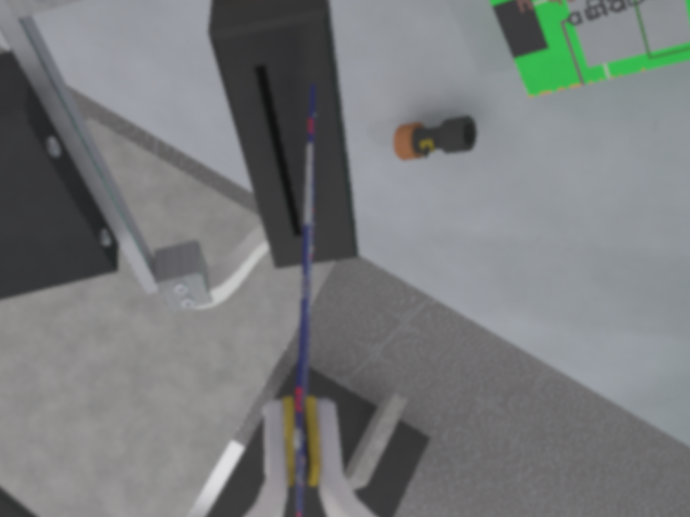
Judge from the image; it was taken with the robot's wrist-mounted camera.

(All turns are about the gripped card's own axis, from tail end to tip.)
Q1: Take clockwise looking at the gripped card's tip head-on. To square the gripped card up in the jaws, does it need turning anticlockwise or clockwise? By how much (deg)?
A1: anticlockwise, 3°
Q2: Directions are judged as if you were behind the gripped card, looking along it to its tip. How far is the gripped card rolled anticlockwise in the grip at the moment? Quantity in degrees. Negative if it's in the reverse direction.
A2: +3
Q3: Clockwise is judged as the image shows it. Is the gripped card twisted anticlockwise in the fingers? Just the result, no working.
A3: yes
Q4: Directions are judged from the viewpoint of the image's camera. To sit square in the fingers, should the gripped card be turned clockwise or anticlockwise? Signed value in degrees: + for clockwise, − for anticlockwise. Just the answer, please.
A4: +3
